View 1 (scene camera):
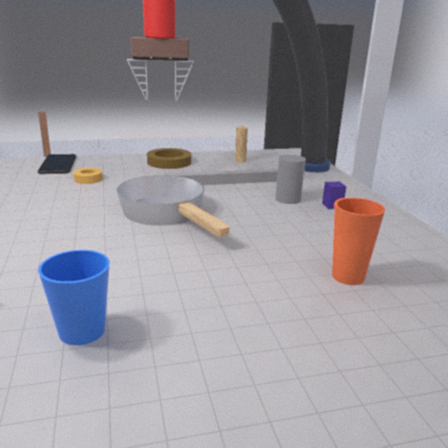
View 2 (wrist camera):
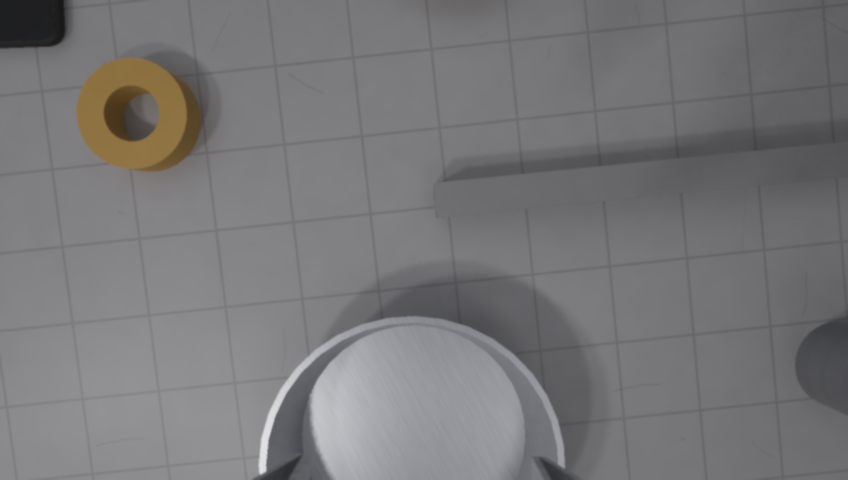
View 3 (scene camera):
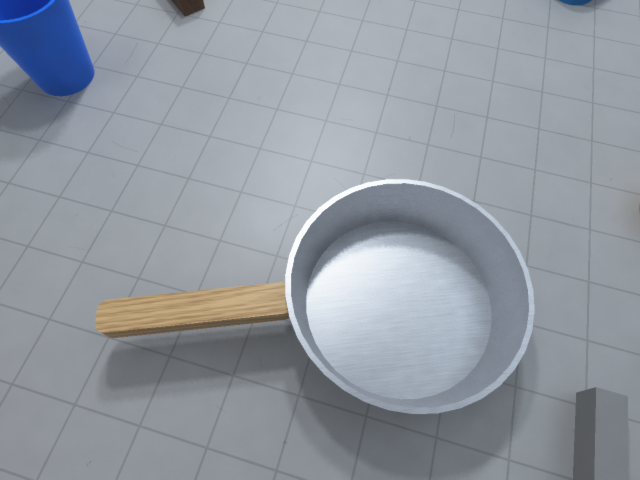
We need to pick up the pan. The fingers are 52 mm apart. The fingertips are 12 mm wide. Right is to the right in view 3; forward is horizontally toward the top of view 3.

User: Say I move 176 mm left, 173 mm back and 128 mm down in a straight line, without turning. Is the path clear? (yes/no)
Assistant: yes
